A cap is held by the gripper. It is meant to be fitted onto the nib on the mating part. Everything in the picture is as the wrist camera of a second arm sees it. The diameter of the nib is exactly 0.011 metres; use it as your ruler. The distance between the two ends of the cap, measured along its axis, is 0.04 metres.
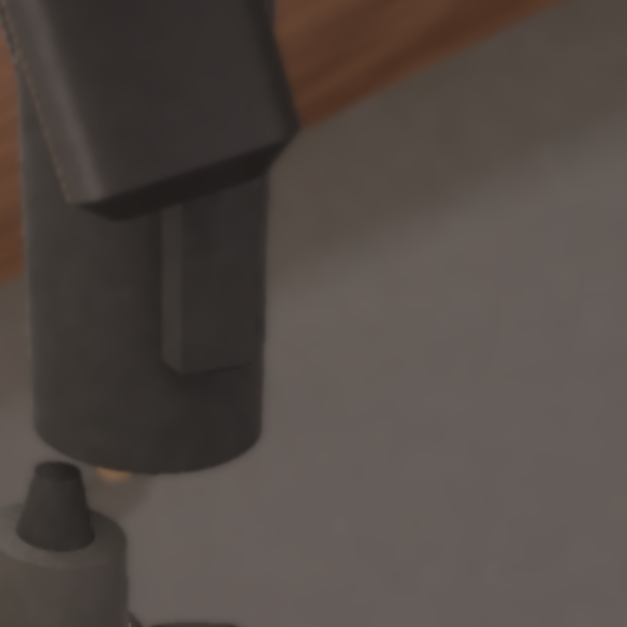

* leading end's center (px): (143, 422)
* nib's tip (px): (57, 470)
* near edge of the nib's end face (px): (56, 480)
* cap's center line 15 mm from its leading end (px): (141, 226)
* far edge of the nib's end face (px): (58, 460)
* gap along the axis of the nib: 2.0 mm
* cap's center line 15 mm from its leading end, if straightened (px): (156, 221)
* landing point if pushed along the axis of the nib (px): (141, 447)

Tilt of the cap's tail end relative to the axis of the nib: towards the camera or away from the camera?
towards

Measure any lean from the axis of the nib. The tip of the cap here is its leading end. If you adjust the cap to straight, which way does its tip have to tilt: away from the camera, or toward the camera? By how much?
Toward the camera, 4 degrees

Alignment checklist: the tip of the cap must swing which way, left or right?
left

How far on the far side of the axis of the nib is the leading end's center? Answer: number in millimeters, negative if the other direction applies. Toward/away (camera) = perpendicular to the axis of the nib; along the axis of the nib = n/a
5.4

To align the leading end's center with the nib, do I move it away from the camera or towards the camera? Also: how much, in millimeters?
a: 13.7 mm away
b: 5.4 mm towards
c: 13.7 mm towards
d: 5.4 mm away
b
